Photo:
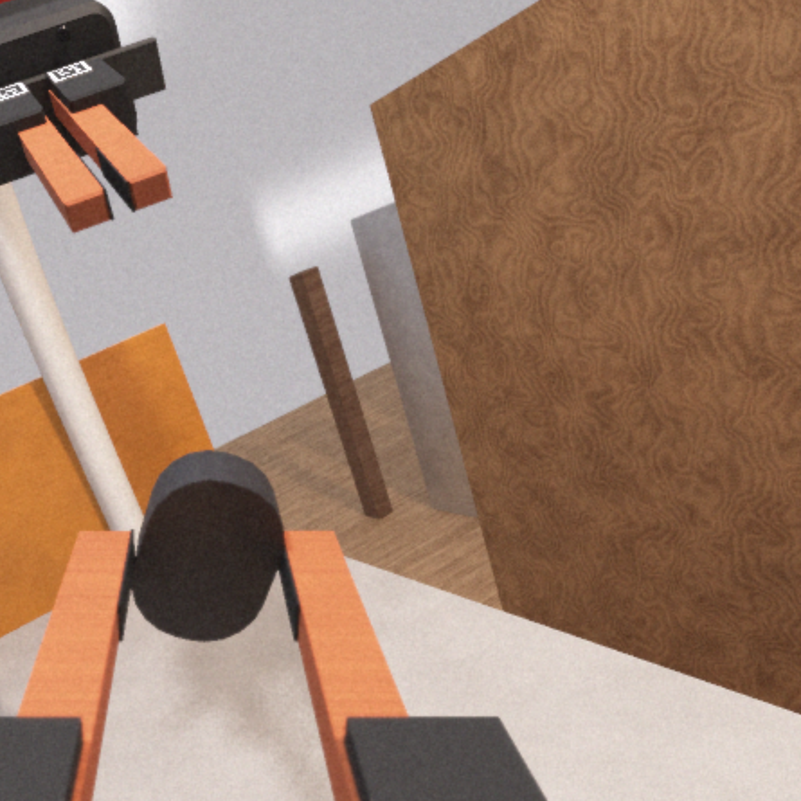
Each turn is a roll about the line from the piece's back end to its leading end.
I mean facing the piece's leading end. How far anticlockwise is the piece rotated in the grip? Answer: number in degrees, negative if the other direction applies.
+17.0
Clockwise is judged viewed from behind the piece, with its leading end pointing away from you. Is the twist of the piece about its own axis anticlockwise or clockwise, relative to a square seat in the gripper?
clockwise
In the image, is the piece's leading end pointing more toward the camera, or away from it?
away
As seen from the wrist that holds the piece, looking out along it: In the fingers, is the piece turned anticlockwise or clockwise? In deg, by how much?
clockwise, 17.0 deg
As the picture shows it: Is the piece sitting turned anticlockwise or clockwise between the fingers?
clockwise
